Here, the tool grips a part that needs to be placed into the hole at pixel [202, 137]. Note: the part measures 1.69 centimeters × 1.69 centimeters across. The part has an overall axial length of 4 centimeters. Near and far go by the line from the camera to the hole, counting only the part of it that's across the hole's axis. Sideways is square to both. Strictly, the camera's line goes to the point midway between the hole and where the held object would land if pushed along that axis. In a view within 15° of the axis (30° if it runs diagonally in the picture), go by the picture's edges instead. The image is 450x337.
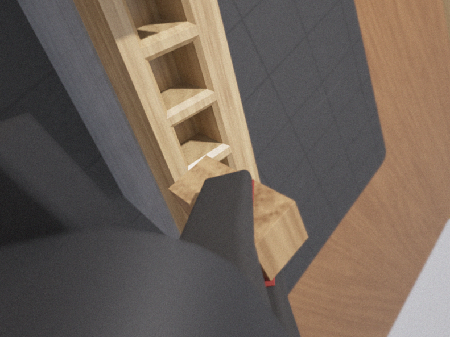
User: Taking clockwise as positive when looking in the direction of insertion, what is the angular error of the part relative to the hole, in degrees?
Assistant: -10°

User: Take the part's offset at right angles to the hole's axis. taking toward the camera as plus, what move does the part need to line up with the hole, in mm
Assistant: -2 mm

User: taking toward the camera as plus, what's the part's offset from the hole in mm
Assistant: +2 mm

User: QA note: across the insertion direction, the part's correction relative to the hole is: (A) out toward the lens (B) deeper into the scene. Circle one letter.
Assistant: B

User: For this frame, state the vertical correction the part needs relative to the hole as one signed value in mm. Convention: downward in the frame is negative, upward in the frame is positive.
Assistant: +17 mm
